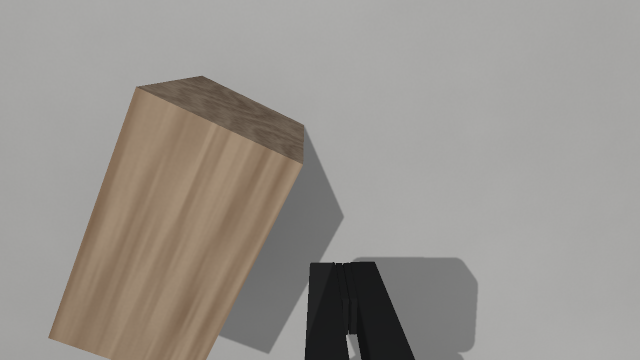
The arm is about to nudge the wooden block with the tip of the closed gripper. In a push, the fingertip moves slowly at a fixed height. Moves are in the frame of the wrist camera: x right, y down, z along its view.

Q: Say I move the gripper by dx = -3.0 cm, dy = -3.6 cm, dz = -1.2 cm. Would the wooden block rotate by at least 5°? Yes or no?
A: Yes

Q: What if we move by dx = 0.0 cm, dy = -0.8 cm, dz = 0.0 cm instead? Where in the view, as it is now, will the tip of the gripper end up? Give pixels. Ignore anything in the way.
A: (342, 251)

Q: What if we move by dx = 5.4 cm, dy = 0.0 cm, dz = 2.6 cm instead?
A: (488, 260)

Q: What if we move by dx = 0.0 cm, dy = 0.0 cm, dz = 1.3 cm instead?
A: (340, 268)

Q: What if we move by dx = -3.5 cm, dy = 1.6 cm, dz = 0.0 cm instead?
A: (224, 332)
